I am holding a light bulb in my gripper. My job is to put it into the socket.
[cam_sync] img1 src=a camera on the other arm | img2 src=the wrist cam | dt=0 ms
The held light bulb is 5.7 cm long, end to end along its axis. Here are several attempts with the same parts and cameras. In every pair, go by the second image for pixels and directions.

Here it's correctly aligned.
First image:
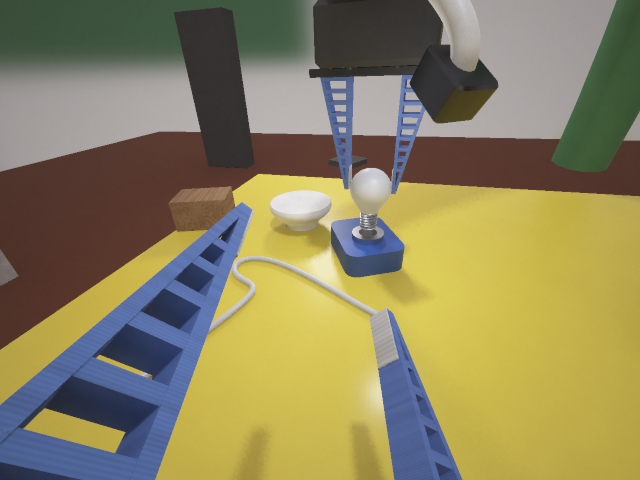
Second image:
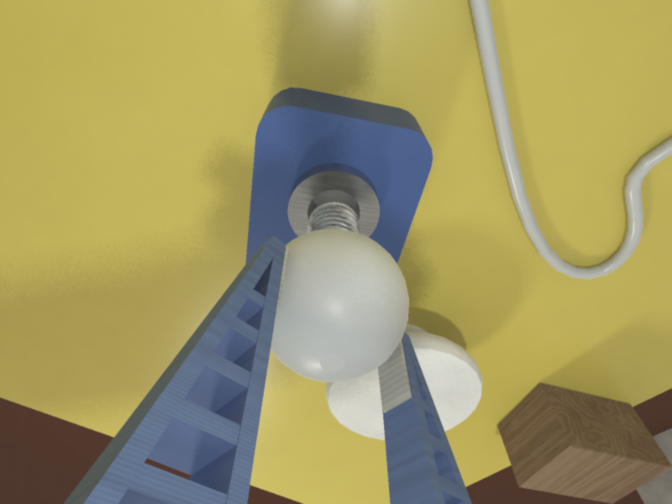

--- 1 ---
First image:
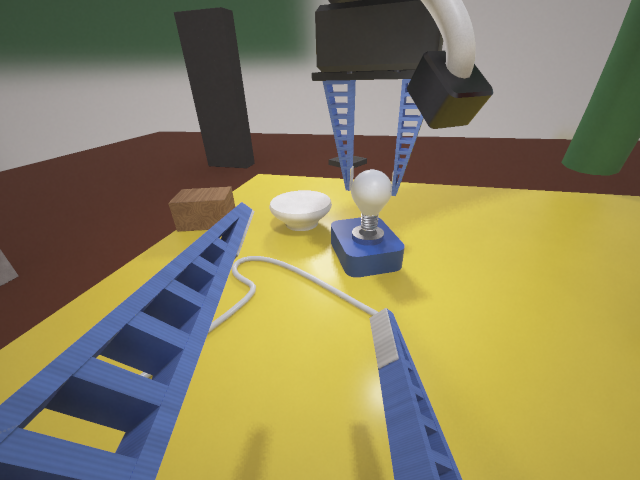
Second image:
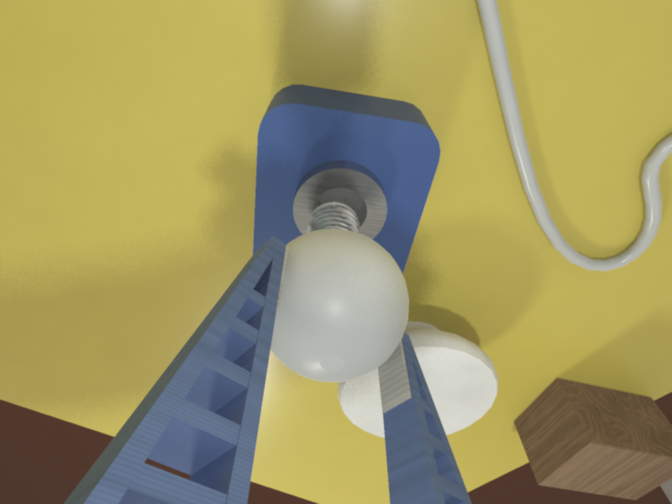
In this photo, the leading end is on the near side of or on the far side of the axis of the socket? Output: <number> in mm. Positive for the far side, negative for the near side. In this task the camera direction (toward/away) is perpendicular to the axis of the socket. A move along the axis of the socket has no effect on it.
2

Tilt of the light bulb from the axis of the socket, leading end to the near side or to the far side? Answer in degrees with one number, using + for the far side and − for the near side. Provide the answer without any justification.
0

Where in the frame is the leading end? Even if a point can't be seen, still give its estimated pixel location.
(333, 223)

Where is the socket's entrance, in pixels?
(340, 212)

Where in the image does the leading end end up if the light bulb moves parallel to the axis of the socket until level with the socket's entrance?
(333, 217)

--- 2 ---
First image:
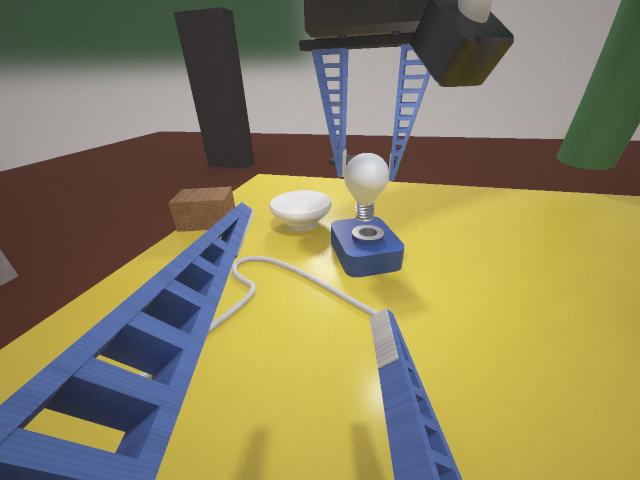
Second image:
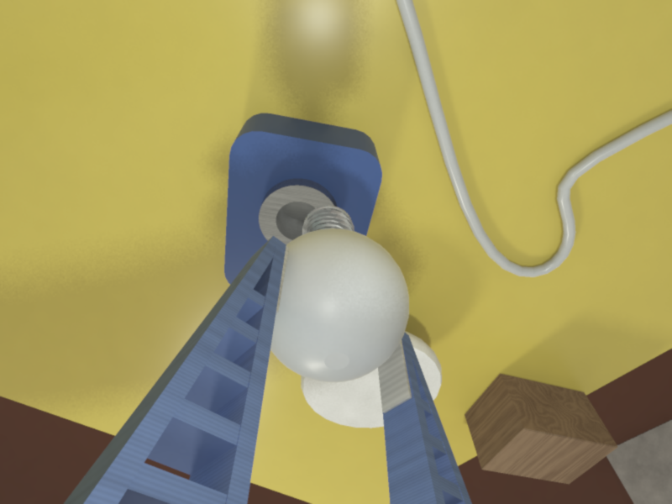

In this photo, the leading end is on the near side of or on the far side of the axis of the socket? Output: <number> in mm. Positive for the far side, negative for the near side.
-12

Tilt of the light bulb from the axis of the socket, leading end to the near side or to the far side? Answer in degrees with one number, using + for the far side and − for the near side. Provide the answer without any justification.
1

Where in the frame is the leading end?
(328, 227)

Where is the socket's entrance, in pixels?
(298, 221)

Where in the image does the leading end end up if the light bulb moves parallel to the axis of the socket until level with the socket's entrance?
(327, 195)

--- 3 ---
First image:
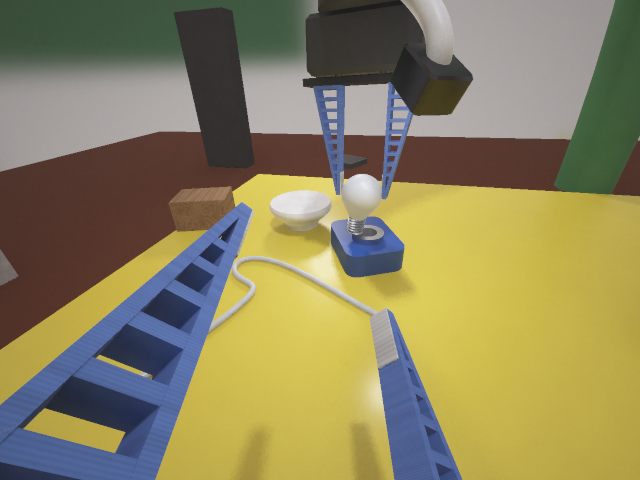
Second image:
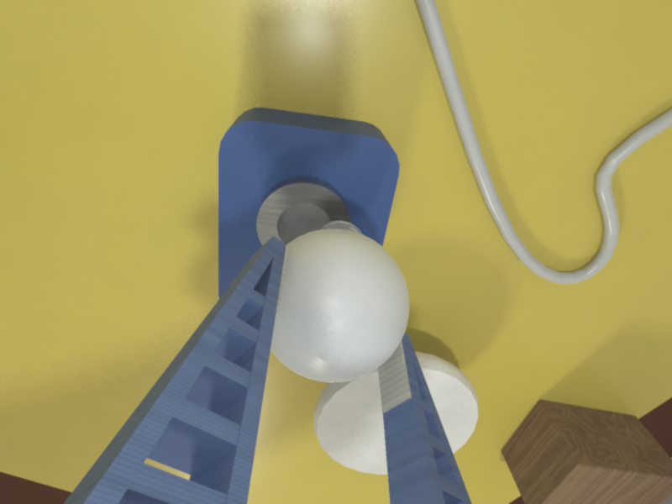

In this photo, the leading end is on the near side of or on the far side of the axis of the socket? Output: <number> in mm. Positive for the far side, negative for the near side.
6

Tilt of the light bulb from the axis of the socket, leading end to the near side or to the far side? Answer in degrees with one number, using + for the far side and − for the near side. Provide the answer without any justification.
5

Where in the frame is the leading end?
(340, 243)

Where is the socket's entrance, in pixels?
(304, 227)

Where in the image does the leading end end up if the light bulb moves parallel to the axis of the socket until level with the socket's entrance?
(340, 241)
